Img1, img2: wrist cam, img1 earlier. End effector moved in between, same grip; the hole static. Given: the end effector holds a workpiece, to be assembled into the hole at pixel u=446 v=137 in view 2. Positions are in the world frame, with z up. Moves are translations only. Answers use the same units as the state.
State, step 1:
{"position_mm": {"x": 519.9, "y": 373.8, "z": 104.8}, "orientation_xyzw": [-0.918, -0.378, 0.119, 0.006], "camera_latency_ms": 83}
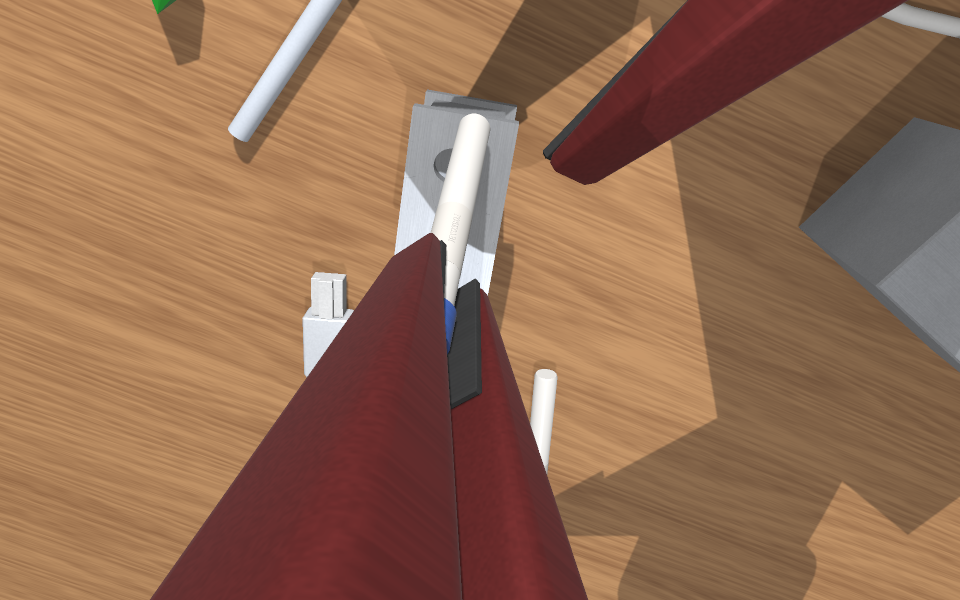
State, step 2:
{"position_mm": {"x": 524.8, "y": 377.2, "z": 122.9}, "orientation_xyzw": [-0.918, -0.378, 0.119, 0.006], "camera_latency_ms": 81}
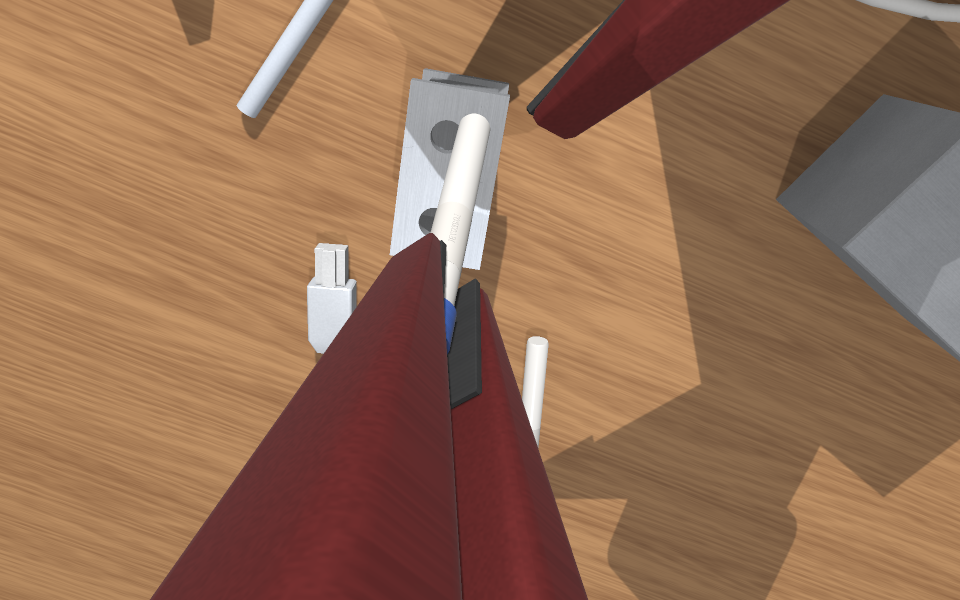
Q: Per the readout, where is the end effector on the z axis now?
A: 122.9 mm
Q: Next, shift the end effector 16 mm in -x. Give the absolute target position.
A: {"x": 508.8, "y": 377.2, "z": 122.9}
